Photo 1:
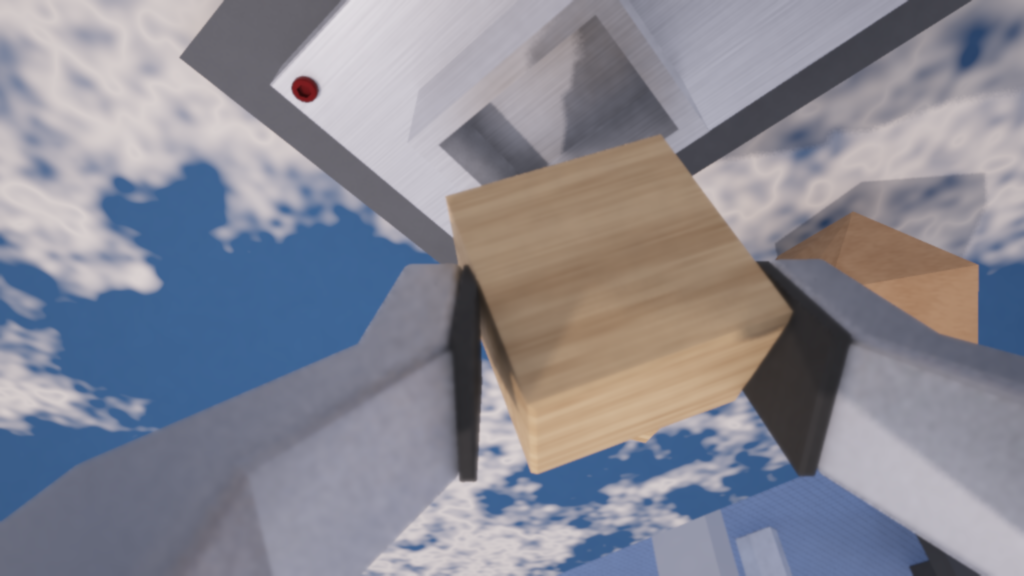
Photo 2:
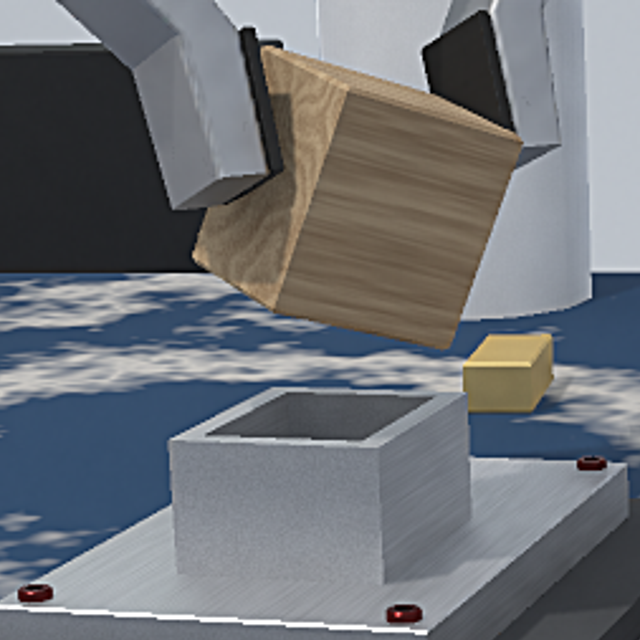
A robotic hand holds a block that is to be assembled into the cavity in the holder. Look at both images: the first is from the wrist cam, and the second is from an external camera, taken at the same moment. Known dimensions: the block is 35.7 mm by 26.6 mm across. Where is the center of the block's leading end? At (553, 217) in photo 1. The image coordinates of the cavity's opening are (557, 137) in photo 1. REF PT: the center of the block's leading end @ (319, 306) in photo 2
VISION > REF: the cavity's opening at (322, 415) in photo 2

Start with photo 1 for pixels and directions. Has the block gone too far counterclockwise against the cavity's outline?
No

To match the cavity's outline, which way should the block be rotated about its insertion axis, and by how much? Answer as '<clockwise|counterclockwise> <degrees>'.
counterclockwise 36

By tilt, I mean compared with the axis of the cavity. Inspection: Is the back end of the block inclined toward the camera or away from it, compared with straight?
The back end is inclined 14° away from the camera.

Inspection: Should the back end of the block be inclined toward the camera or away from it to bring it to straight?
The back end should be inclined 14° toward the camera.

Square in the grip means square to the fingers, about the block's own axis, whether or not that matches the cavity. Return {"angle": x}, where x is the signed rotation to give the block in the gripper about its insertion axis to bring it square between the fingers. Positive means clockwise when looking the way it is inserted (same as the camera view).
{"angle": 3}

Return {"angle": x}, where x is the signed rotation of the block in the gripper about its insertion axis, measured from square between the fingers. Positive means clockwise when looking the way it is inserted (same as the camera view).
{"angle": -3}

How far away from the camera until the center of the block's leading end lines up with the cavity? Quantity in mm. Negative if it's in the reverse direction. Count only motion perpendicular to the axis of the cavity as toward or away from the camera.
-4.3

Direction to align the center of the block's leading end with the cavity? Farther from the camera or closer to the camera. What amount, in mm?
Closer, 4.3 mm

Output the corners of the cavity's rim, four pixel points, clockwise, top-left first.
(438, 145), (595, 14), (679, 129), (529, 230)

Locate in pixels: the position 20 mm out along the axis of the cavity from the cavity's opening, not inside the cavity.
(566, 198)

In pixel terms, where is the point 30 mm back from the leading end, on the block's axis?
(629, 363)

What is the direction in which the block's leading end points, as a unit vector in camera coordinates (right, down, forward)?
[-0.33, -0.77, 0.54]

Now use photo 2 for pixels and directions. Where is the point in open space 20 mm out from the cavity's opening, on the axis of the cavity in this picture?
(316, 296)

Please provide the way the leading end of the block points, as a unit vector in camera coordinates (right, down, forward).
[-0.34, 0.91, 0.25]

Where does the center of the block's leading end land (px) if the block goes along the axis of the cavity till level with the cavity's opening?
(325, 421)

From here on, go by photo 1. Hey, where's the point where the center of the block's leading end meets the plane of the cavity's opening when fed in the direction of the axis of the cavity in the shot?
(546, 158)

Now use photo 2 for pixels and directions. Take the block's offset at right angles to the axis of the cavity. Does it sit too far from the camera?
No.

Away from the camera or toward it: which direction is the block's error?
Toward the camera.
